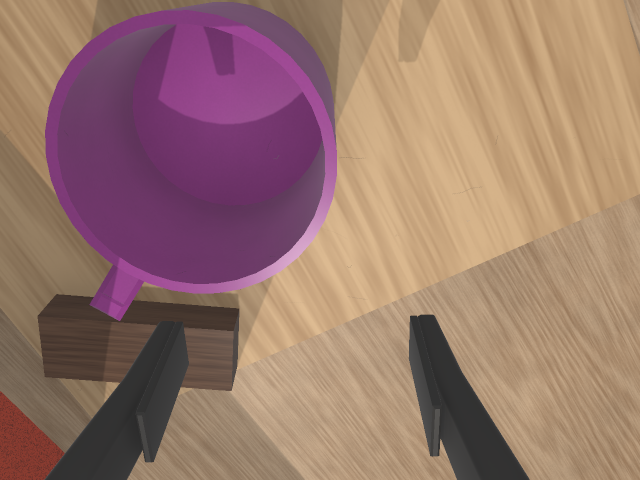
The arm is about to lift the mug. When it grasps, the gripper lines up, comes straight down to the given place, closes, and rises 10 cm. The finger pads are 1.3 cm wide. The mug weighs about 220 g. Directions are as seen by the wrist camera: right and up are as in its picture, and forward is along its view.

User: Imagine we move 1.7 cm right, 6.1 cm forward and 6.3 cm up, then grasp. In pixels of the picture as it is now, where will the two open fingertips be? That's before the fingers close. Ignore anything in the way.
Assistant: [272, 138] and [432, 132]

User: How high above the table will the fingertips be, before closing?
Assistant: 3.8 cm

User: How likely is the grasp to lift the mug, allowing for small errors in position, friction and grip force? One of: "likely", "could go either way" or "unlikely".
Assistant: likely

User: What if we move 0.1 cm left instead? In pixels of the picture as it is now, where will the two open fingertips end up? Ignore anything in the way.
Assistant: [184, 342] and [406, 336]

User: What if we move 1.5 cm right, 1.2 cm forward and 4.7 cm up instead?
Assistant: [249, 164] and [456, 158]
